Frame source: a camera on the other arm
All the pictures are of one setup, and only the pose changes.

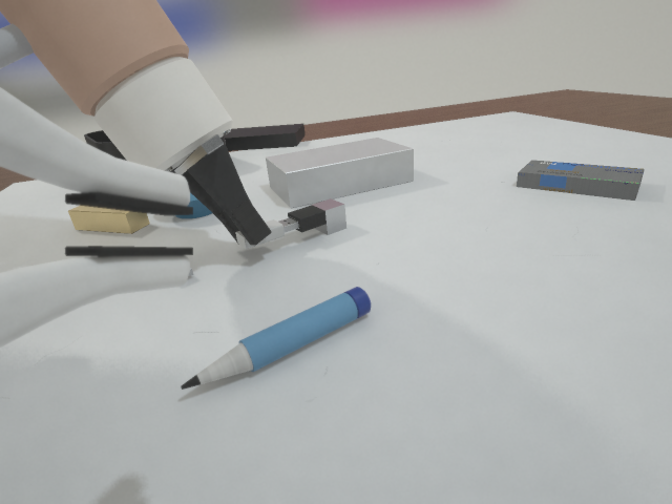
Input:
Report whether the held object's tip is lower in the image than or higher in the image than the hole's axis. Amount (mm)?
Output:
0.0 mm

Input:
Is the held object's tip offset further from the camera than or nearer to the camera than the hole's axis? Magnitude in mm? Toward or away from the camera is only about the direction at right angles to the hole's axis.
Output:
0.0 mm

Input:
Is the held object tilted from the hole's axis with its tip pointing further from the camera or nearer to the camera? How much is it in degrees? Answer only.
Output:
0.0°

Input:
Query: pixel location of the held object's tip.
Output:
(294, 222)

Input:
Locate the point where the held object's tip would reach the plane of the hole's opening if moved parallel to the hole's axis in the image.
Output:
(294, 222)

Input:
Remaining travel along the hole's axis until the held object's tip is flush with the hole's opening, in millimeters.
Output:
0.2 mm

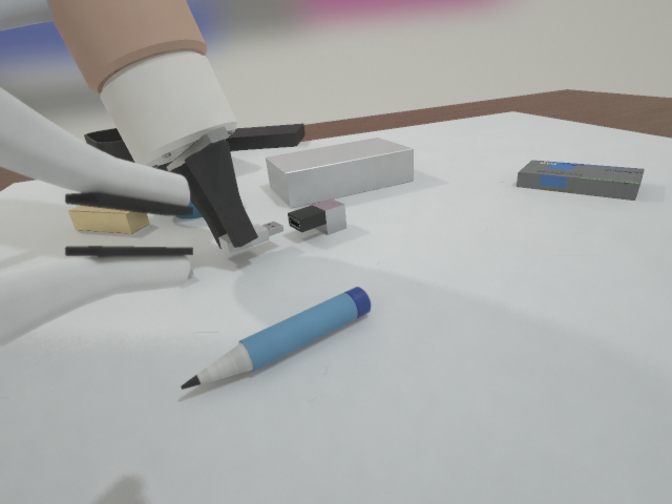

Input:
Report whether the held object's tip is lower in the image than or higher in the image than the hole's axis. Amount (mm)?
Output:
1.2 mm higher

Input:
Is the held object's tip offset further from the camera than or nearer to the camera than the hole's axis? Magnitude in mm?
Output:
1.2 mm further

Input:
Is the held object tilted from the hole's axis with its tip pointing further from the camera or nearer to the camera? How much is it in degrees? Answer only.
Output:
2.1° further

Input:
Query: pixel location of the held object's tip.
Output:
(278, 226)

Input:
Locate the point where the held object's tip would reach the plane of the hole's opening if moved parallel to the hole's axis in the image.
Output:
(293, 221)

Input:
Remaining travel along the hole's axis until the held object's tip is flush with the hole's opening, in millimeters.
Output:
11.5 mm

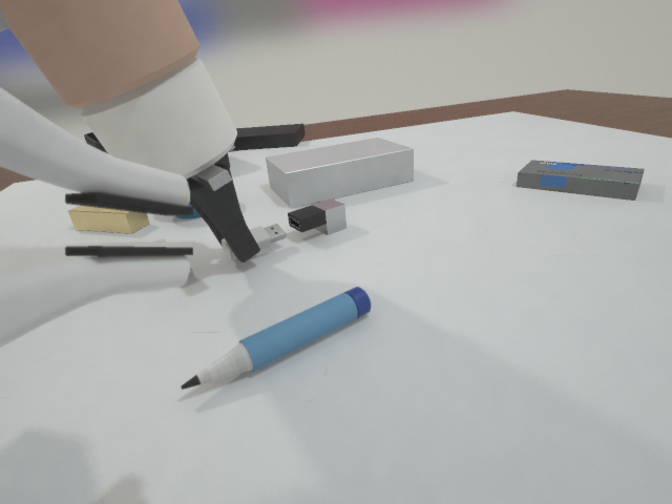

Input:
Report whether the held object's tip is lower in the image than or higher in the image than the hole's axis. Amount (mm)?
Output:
2.4 mm lower

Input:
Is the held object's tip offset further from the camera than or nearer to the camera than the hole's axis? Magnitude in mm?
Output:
0.8 mm further

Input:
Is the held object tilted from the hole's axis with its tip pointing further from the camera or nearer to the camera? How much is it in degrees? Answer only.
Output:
0.0°

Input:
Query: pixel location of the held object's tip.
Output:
(281, 230)

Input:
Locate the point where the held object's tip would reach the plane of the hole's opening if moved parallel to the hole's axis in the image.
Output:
(295, 226)

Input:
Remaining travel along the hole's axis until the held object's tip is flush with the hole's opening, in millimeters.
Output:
10.9 mm

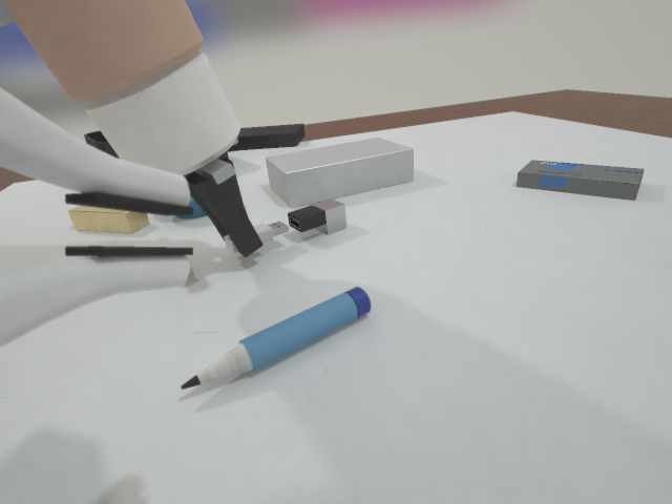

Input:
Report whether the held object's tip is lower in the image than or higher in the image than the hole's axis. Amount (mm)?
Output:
0.0 mm

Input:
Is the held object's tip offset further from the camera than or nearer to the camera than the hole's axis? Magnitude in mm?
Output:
0.0 mm

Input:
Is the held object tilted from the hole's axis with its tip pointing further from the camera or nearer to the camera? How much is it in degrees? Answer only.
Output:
0.0°

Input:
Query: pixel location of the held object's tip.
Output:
(284, 226)

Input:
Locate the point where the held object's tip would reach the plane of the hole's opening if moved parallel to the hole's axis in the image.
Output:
(294, 222)

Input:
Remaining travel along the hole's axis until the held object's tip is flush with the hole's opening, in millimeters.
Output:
8.3 mm

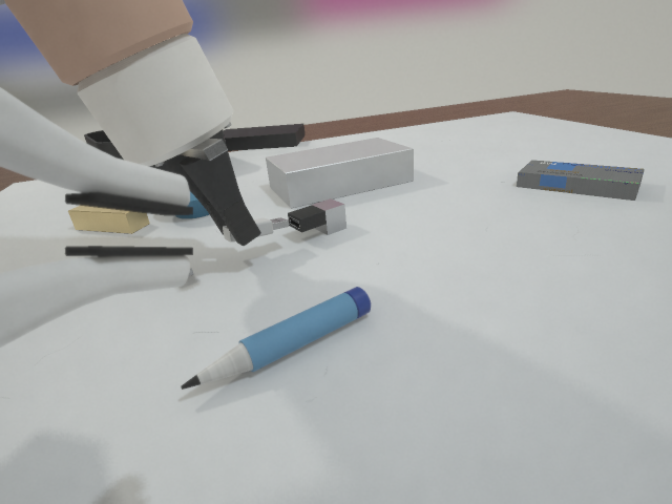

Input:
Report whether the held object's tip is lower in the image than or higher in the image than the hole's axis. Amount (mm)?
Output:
2.5 mm higher

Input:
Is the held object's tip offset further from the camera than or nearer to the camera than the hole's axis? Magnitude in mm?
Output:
5.7 mm nearer

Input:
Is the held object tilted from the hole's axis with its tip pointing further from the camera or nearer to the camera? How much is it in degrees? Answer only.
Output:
0.3° nearer

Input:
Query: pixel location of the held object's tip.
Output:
(285, 222)

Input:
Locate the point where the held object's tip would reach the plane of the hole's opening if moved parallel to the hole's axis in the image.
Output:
(296, 218)

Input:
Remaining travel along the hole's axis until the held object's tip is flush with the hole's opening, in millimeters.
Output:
9.3 mm

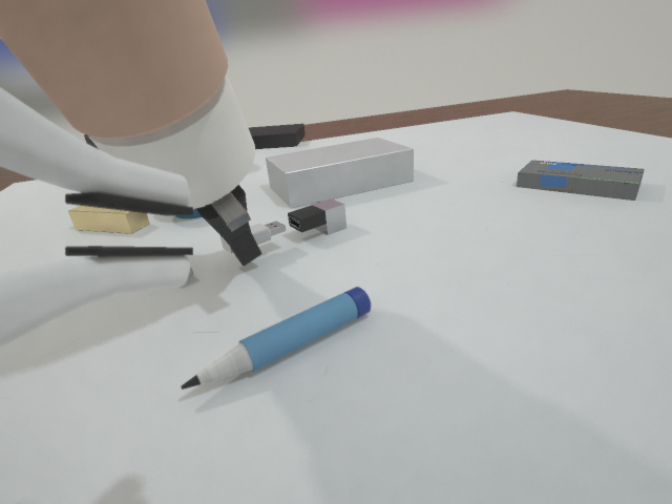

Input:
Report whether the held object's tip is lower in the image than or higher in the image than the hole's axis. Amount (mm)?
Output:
0.9 mm higher

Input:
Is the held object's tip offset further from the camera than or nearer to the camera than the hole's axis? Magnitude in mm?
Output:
2.0 mm nearer

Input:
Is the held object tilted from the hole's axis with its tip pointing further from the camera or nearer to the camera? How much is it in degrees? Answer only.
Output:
1.5° further

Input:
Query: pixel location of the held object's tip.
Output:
(281, 225)

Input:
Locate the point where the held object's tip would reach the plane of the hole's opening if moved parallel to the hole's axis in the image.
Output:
(295, 221)

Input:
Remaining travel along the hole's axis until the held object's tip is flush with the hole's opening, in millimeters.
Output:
11.2 mm

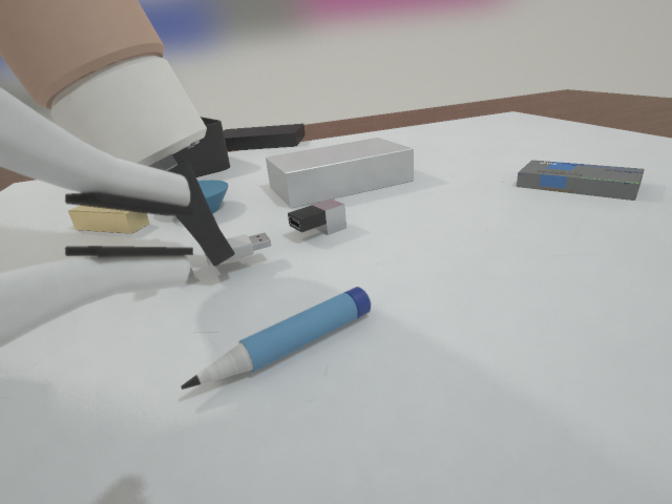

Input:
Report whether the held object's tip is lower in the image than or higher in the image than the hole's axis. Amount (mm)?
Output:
4.7 mm lower

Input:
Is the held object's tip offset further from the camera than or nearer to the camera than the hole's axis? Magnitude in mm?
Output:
10.1 mm nearer

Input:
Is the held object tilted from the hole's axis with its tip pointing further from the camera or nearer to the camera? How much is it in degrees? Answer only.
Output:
9.7° nearer

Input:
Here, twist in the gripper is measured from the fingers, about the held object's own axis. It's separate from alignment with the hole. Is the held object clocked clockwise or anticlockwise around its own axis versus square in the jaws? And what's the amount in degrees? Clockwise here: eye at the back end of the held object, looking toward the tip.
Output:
17.3° clockwise

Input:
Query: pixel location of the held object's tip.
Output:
(268, 239)

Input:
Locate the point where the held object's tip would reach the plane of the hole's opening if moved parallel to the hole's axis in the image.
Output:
(303, 227)

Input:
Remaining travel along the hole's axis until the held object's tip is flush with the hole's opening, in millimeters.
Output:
26.4 mm

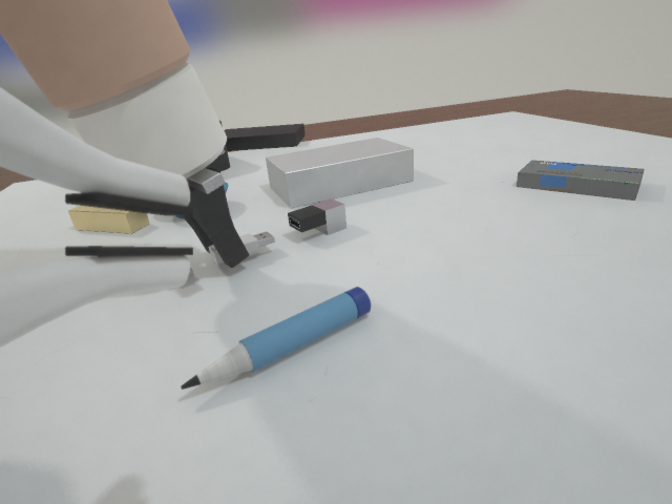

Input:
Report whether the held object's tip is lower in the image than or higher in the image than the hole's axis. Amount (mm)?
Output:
3.8 mm lower

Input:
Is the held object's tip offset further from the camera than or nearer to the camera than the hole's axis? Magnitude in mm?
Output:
2.0 mm further

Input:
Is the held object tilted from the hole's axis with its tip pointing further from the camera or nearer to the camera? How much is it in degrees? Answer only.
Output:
2.7° nearer

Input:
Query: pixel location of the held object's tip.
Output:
(270, 236)

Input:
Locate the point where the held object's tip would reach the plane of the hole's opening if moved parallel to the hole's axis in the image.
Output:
(295, 228)

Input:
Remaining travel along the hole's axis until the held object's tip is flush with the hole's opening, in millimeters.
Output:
19.3 mm
